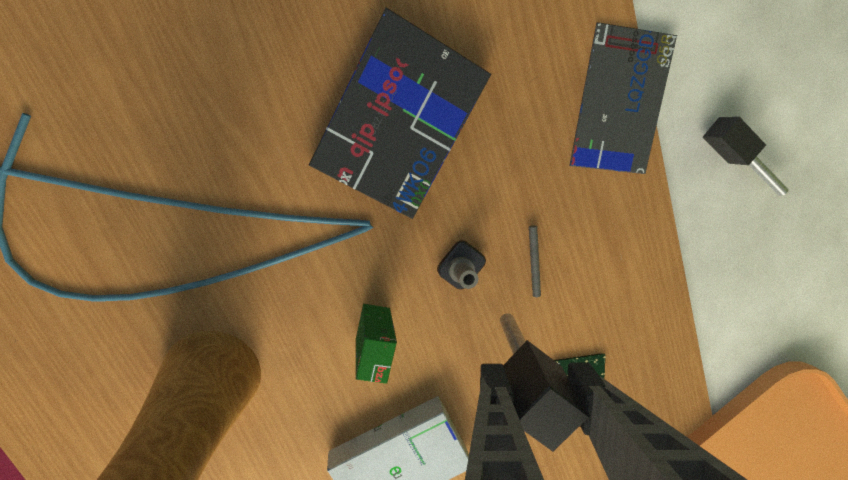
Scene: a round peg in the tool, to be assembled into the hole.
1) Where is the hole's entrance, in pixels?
(469,279)
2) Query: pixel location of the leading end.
(507,320)
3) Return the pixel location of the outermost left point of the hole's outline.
(463,279)
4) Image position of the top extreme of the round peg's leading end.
(507,313)
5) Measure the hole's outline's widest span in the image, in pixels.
12
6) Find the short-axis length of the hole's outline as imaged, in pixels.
11
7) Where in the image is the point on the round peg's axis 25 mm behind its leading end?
(521,352)
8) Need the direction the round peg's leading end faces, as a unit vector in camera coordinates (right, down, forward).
[0.01, -0.26, 0.97]
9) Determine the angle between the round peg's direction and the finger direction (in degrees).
0
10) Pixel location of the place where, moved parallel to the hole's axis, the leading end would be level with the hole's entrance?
(469,273)
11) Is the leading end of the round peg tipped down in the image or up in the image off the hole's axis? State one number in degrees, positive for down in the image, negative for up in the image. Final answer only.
0
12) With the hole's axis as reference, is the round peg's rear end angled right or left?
Left
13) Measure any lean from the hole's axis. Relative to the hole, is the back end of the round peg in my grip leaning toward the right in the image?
No
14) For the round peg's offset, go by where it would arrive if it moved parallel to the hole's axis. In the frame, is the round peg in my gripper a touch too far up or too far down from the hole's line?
up
